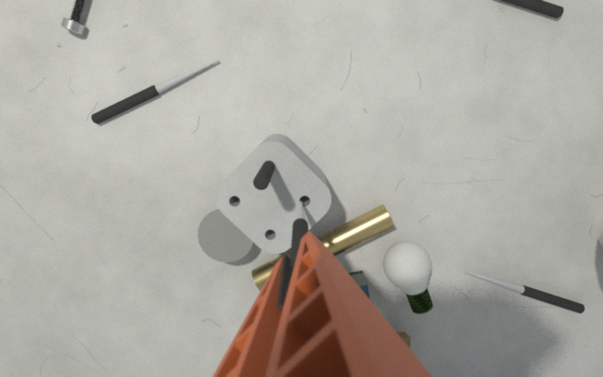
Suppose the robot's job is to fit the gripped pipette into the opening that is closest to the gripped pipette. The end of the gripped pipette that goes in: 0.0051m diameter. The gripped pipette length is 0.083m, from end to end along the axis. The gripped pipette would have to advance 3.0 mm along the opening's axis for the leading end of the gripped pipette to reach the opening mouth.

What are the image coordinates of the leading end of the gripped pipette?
(300, 201)
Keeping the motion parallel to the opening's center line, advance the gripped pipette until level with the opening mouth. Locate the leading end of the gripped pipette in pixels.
(300, 200)
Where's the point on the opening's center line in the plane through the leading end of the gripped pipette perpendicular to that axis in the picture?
(304, 202)
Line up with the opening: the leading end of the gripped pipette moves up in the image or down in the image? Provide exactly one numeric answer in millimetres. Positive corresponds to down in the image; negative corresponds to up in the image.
0
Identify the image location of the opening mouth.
(304, 201)
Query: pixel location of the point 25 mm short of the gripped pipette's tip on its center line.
(300, 215)
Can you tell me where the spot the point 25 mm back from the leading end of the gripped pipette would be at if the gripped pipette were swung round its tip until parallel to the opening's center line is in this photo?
(300, 215)
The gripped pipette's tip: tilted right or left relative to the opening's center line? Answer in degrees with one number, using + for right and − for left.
0
